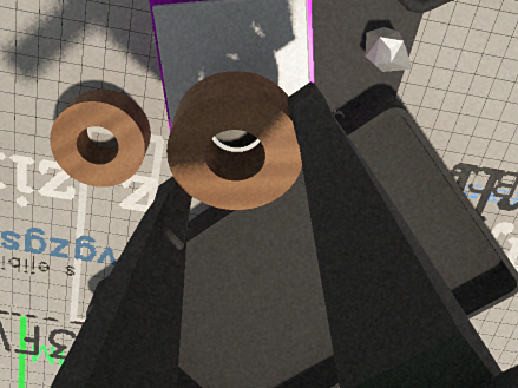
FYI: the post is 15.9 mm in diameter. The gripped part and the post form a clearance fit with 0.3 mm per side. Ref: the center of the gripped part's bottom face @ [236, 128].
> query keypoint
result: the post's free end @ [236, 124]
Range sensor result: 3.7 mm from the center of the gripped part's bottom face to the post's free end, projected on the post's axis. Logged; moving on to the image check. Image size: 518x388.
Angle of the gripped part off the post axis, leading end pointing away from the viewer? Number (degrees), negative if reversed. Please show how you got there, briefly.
If it were straight, the gripped part would be seen about 23° from end-on
It's seen about 30° from end-on
Its back end leans 30 - 23 = 7° away from the viewer, so its leading end points toward the viewer
Final answer: -7
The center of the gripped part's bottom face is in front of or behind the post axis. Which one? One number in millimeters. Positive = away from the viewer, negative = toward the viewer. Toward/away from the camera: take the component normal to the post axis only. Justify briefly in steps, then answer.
Leading end at [236, 128], post at [236, 124]
Gap along the axis ≈ 3.7 mm
Pushed straight on, it lands at [236, 123]
Its miss has a component of 0.5 px toward the viewer
Scale that way ≈ 3.06 px/mm
Offset = 0.5 / 3.06 = 0.2 mm
Final answer: -0.2
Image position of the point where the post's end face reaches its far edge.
[236, 147]
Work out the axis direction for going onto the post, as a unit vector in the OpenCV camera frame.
[0.00, -0.40, 0.92]
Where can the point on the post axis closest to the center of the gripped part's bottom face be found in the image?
[236, 128]
